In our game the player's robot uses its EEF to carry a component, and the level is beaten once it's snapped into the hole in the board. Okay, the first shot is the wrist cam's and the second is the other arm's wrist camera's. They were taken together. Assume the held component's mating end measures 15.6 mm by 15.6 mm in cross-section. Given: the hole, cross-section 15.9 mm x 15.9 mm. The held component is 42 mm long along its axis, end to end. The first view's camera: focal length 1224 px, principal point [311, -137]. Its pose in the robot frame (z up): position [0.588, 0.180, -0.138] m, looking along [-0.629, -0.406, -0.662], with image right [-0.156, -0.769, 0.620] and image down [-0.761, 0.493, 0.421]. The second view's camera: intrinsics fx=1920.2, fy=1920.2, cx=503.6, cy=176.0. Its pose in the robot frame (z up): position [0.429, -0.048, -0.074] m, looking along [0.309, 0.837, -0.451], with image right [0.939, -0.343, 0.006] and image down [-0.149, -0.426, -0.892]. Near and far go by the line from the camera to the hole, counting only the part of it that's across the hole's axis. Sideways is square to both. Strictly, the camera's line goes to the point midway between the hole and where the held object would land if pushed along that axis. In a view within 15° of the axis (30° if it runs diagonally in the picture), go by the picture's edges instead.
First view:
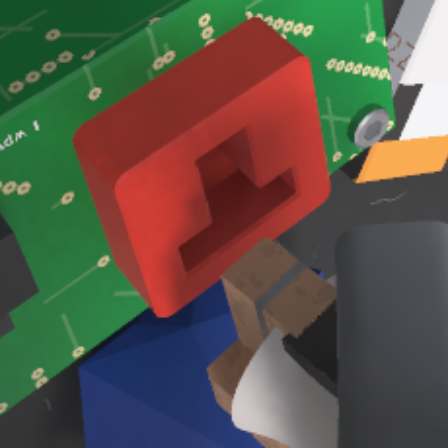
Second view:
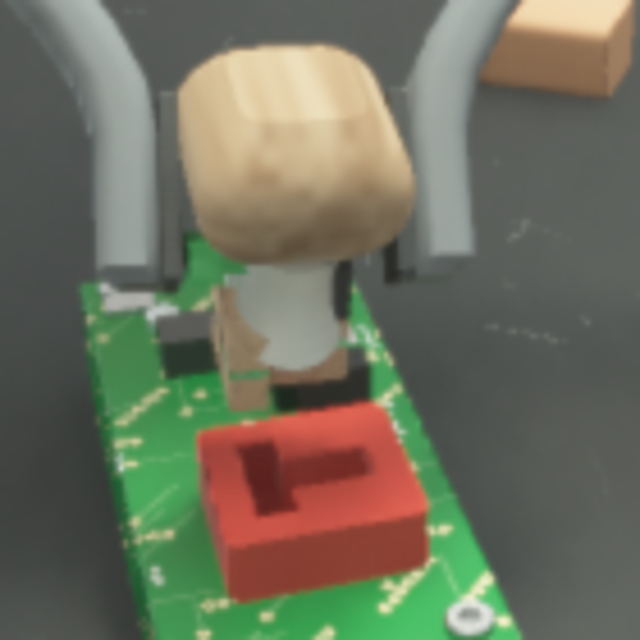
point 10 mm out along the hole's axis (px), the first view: [289, 247]
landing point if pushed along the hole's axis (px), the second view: [285, 444]

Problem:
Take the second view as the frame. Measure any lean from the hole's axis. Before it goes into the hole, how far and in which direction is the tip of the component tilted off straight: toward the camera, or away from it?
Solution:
6° away from the camera

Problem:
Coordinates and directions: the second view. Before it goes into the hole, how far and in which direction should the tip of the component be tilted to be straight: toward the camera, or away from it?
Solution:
6° toward the camera
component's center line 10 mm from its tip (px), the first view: [322, 357]
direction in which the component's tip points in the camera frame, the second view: [-0.10, 0.84, 0.53]
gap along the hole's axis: 11.5 mm
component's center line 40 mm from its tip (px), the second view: [294, 97]
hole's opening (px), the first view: [234, 191]
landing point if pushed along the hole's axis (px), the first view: [192, 232]

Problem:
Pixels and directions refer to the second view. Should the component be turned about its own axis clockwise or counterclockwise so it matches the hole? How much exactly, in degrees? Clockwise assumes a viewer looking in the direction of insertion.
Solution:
counterclockwise, 1°
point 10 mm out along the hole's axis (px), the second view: [305, 402]

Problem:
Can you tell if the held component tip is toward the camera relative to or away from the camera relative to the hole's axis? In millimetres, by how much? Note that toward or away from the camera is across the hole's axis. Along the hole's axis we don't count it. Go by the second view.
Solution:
away, 5.6 mm

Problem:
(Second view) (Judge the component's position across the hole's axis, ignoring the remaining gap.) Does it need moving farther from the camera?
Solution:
No.
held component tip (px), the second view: [281, 369]
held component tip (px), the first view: [254, 301]
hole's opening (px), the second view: [308, 468]

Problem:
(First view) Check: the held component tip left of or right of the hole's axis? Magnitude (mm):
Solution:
left, 6.3 mm

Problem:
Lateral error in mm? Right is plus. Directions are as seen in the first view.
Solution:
-6.3 mm
